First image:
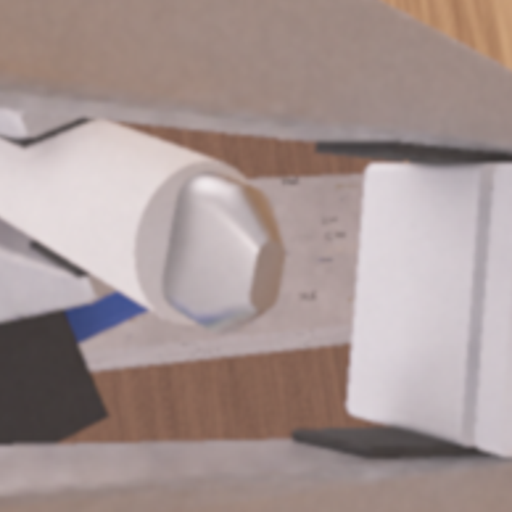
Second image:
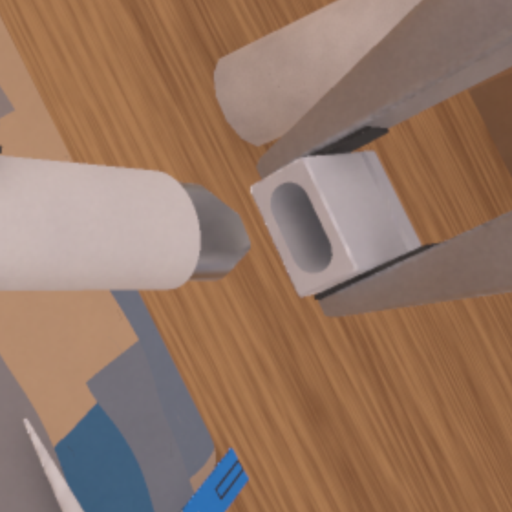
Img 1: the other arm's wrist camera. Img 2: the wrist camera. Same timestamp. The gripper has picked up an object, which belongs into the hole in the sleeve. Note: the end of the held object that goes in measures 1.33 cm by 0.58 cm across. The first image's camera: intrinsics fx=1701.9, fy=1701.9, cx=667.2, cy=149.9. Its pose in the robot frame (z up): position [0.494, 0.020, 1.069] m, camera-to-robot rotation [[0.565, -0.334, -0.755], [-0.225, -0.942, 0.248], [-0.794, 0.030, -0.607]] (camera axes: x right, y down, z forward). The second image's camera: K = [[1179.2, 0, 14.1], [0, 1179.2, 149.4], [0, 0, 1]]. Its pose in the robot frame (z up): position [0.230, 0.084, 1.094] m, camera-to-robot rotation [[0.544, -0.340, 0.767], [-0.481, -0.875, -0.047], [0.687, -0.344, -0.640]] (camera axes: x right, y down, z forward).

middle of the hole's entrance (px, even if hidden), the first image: (420, 291)
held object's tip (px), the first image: (267, 275)
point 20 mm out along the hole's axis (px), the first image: (309, 277)
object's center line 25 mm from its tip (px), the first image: (167, 227)
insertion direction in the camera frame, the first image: [0.59, -0.01, -0.81]
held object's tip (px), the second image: (237, 233)
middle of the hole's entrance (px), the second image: (300, 227)
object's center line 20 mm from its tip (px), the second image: (139, 228)
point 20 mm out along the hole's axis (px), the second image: (225, 241)
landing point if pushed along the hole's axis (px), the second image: (317, 219)
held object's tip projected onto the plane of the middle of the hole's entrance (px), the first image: (382, 290)
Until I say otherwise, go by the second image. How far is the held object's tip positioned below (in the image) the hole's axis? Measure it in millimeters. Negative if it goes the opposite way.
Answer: -0.8
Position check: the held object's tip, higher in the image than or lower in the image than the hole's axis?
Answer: higher
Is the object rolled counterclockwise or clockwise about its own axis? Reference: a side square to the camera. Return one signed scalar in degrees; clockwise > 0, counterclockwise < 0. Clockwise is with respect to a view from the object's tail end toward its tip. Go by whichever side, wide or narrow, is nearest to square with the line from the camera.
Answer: -29
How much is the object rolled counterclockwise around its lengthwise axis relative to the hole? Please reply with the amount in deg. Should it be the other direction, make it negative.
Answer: 3
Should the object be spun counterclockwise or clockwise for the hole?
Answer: Clockwise
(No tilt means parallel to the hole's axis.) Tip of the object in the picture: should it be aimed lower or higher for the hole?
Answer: higher
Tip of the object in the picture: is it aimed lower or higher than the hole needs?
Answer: lower
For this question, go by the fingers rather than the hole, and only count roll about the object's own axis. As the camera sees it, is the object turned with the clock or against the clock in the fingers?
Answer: against
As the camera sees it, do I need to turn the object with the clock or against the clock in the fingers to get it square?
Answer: with
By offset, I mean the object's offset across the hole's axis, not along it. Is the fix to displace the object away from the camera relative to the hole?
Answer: Yes
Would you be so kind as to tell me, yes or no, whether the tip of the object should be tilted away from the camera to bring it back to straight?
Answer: Yes
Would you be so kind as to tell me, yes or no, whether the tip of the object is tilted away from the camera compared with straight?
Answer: No
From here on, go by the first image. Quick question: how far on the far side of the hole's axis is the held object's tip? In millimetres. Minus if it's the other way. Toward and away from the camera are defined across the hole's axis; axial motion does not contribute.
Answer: -3.2
